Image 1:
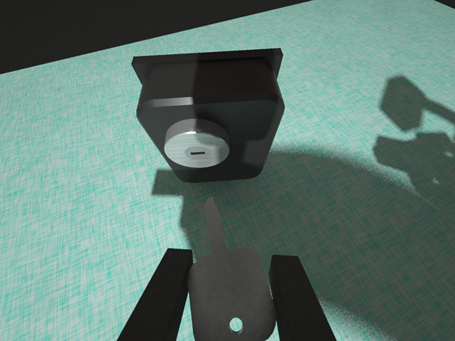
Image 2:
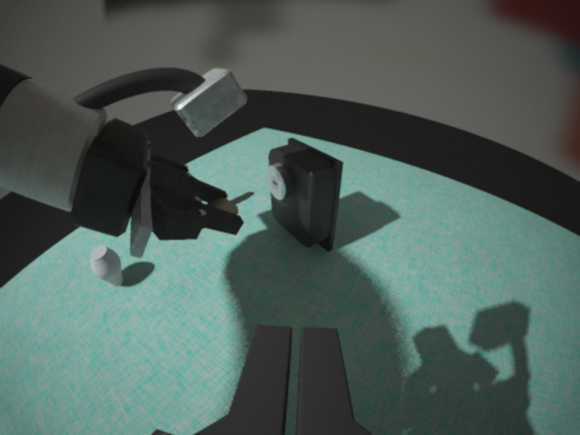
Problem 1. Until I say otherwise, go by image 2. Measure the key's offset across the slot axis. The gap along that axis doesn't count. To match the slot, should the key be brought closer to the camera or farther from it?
Farther

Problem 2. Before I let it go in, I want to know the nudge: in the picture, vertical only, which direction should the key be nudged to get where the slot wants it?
Up

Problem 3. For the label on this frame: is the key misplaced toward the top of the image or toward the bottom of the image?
Bottom

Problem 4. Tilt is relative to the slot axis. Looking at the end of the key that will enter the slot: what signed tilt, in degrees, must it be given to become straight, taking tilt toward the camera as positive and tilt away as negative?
8°

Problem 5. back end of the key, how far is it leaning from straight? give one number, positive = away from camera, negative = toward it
-8°

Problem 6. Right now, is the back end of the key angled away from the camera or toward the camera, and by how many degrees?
Toward the camera, 8 degrees

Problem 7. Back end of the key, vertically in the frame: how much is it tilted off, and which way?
5°, down

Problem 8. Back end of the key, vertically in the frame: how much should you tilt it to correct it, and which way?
5°, up

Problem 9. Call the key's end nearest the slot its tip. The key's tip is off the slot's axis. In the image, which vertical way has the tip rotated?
Up
